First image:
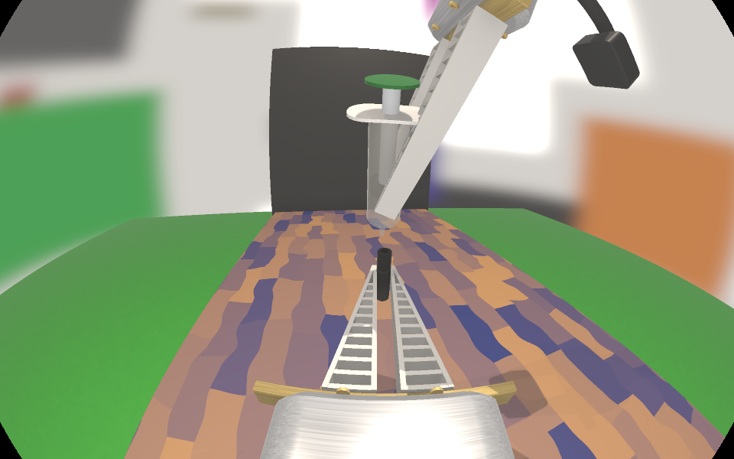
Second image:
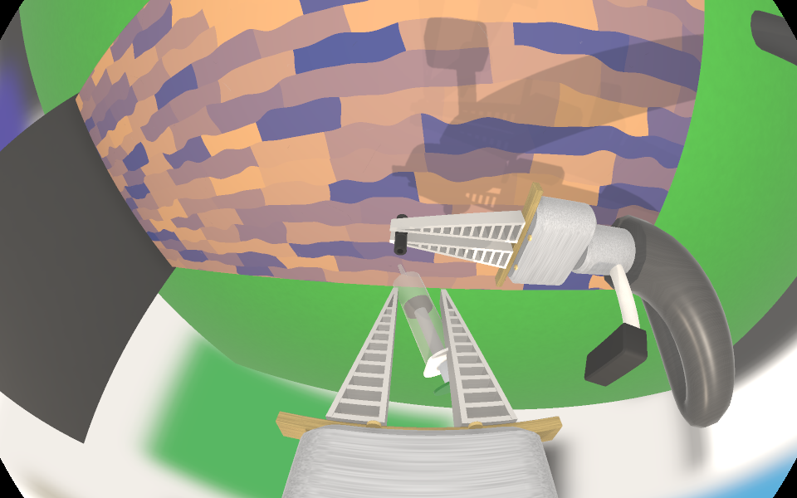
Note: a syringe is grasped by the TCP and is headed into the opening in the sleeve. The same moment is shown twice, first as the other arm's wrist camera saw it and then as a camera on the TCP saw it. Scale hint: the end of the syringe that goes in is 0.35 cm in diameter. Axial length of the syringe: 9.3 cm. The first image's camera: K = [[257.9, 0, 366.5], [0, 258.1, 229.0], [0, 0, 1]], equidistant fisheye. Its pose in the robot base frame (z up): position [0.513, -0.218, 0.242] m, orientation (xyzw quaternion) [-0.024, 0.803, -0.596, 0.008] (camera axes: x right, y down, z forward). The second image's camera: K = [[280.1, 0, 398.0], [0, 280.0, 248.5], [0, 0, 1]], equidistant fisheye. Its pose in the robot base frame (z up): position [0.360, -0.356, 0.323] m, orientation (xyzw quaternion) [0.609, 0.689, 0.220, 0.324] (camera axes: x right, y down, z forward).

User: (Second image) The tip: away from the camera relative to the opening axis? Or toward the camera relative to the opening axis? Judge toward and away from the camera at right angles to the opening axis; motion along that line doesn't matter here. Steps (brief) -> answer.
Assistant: The second image: tip at (399, 265), opening at (400, 251)
The first image: tip at (381, 234), opening at (384, 250)
Let g be the gap along the axis, d the offset away from the second image's camera, and s the offset to the right in the second image
s ≈ 0.3 mm
In the second image it looks 10.1 mm out along the axis: 0.72 g + 0.69 d = 10.1
In the first image it looks -2.3 mm across the axis (right is positive): -1.0 d + 0.04 s = -2.3
Solving: g = 11.8 mm, d = 2.3 mm
Final answer: away
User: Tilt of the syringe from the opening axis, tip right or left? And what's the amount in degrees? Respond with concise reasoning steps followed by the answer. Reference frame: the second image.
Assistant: Tip at (399, 265)
50 mm back along its center line: (425, 323)
If it were straight, that would be at (395, 327)
The difference has a component of 29.8 px right
At about 1.64 px/mm, that's 29.8 / 1.64 = 18.2 mm
Its tail end leans asin(18.2 / 50) = 21° that way, so its tip points left
Final answer: 21° left
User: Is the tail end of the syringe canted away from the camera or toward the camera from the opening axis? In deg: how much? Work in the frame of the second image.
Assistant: 1° toward
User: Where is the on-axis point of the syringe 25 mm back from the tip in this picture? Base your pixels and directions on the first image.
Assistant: (384, 203)
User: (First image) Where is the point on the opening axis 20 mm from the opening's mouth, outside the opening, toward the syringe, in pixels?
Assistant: (386, 222)
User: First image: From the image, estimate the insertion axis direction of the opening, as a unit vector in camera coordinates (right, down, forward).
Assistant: [-0.01, 0.91, 0.41]
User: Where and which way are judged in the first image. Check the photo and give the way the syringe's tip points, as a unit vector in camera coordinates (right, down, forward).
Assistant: [-0.01, 0.70, 0.71]
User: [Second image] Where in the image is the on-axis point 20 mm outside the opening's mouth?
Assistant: (398, 272)
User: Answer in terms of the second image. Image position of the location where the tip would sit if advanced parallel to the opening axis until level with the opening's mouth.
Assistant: (400, 253)
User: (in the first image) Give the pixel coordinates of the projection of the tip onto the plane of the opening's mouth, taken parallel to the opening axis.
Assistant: (381, 250)
